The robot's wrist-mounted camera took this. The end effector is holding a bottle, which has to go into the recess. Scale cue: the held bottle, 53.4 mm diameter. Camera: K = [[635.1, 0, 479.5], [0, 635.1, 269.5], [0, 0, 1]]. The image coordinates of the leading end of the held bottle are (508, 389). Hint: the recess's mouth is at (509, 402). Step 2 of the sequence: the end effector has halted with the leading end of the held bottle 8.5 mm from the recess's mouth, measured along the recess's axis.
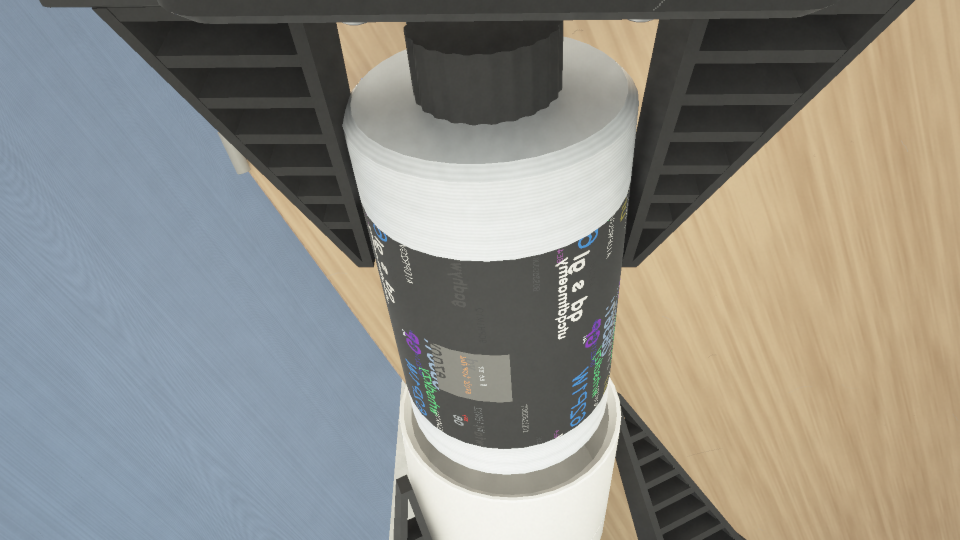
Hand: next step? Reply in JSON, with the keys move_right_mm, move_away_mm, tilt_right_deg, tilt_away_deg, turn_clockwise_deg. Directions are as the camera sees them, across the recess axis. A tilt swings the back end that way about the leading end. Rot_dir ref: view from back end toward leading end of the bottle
{"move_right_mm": 0.2, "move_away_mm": 2.7, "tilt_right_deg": 2, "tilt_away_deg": 4, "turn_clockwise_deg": 0}
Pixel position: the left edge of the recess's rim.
(411, 401)
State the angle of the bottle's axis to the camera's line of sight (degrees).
36
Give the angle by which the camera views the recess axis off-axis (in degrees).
40
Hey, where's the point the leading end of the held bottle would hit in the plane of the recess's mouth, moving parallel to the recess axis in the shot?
(508, 409)
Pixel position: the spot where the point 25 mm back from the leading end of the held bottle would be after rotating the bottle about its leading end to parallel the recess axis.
(508, 323)
